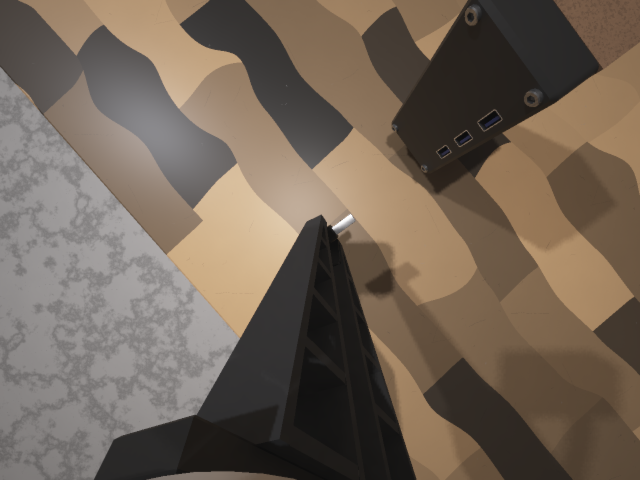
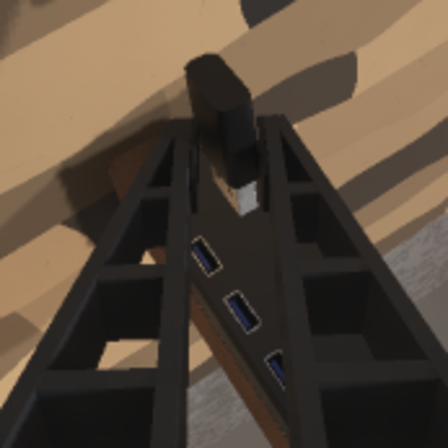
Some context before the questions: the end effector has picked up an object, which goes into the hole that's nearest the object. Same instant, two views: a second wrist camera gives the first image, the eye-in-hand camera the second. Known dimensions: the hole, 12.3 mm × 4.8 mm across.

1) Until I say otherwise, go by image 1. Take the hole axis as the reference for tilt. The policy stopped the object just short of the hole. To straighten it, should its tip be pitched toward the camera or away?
Its tip should be pitched away from the camera.
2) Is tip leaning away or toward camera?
toward
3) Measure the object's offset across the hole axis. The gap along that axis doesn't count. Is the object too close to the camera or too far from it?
Too far
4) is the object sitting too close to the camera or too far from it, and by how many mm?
too far from the camera, 2 mm
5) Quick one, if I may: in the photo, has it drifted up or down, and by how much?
Up, 2 mm
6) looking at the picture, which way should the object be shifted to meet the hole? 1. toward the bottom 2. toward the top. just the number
1
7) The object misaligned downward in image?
No
